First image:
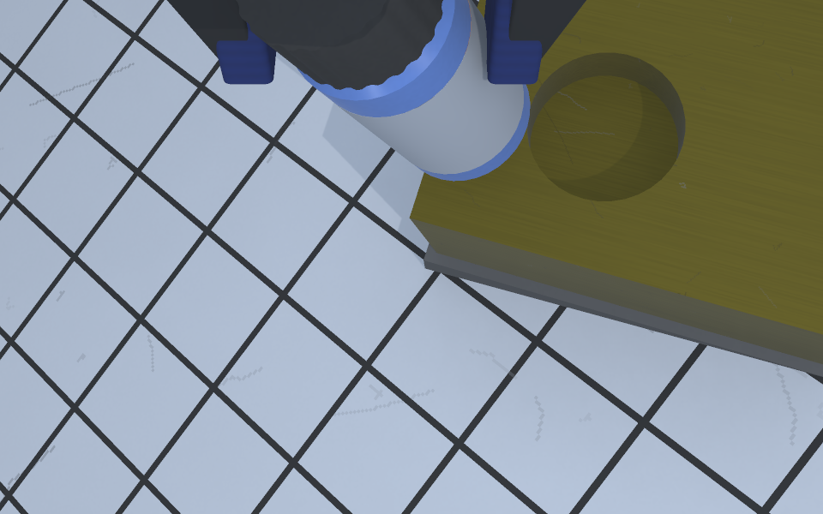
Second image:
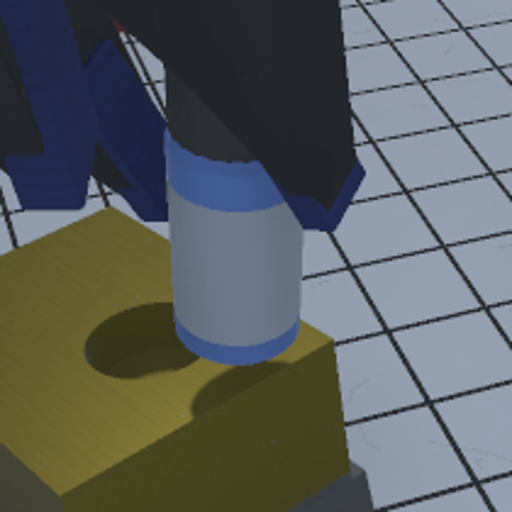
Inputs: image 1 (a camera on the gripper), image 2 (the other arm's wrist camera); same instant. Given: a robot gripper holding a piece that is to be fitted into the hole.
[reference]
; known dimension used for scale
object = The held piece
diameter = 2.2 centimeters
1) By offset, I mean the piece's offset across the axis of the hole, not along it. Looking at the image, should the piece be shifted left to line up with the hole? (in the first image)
No
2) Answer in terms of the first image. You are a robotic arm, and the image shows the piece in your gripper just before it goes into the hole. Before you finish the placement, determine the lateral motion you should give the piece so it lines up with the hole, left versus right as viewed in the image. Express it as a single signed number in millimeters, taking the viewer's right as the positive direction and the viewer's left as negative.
+22 mm
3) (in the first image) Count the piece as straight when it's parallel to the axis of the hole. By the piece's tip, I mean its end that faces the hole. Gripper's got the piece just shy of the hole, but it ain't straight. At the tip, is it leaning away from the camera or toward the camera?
Toward
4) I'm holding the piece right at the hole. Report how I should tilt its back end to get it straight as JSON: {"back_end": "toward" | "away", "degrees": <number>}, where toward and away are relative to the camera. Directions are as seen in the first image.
{"back_end": "toward", "degrees": 1.6}
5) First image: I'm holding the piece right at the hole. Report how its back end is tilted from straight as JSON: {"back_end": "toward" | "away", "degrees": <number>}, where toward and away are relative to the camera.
{"back_end": "away", "degrees": 1.6}
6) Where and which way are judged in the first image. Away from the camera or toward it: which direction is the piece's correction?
Toward the camera.
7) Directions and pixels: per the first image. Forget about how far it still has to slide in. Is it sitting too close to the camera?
No
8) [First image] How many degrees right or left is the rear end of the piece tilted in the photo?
10.6° left.
